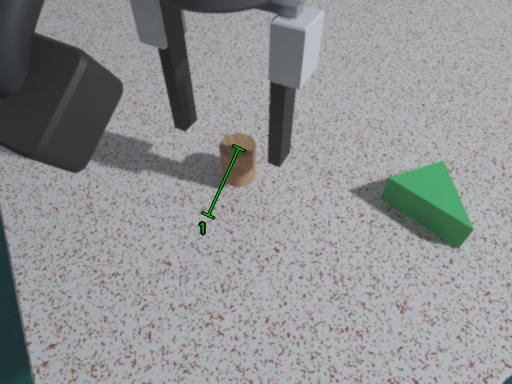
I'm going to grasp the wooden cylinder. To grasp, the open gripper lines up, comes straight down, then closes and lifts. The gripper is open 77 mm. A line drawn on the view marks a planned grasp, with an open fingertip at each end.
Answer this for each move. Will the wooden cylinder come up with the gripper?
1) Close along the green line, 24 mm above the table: No.
